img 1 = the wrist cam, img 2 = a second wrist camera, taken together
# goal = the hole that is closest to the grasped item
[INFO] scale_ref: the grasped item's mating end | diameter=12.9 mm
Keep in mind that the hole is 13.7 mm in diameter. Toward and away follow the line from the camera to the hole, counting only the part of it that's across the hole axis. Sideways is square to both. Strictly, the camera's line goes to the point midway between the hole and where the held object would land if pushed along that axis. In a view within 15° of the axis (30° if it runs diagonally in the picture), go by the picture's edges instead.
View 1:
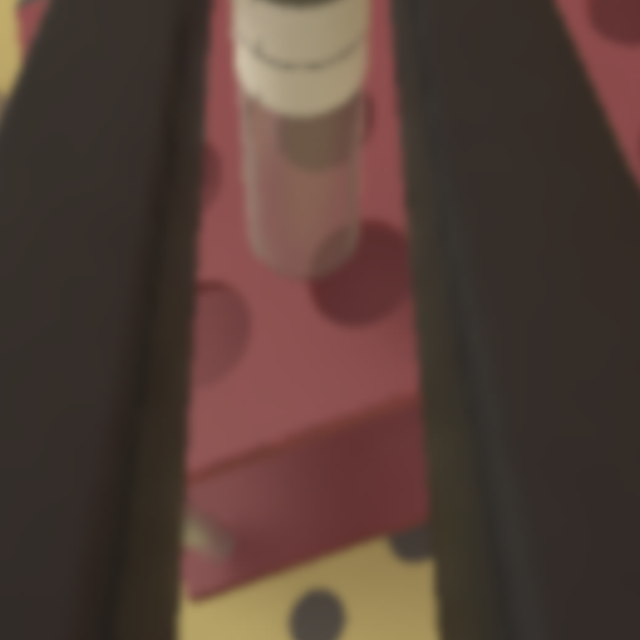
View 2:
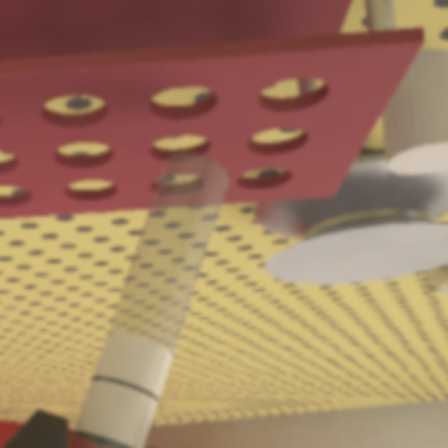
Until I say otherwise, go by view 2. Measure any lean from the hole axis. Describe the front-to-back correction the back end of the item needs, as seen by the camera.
Leaning away from the camera

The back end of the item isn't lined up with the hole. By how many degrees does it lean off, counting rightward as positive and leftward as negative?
-20°

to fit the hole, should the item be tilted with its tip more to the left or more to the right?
left

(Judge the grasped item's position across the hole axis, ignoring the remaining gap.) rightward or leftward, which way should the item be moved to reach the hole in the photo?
leftward

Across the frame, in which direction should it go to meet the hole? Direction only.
left

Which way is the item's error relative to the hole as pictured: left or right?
Right
